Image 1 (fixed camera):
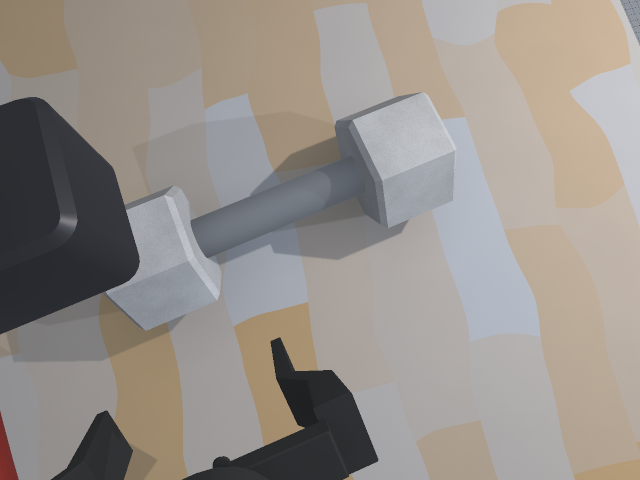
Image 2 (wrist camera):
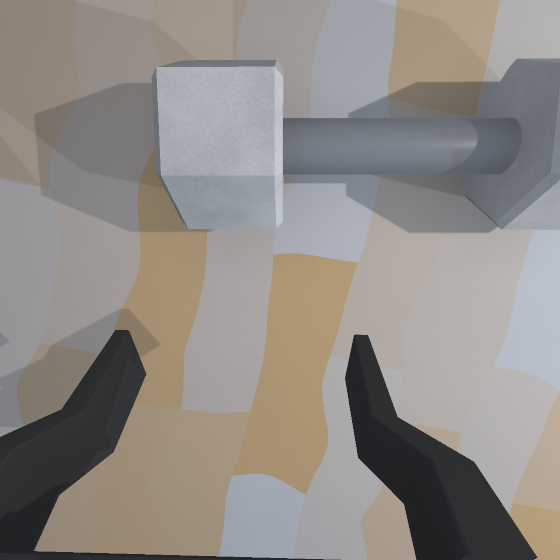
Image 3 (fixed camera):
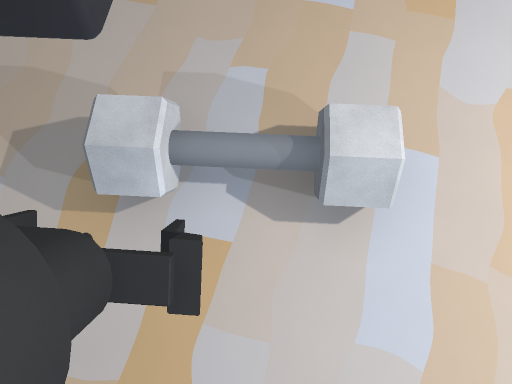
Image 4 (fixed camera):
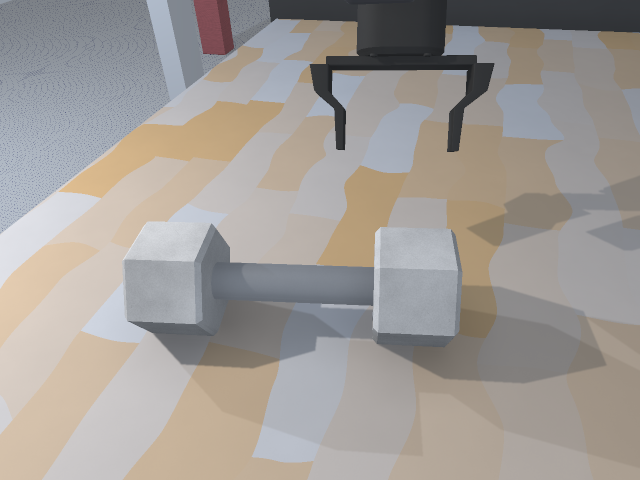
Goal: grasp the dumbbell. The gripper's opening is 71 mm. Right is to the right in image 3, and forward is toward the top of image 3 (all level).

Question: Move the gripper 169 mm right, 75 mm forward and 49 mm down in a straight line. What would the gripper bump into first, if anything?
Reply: The dumbbell
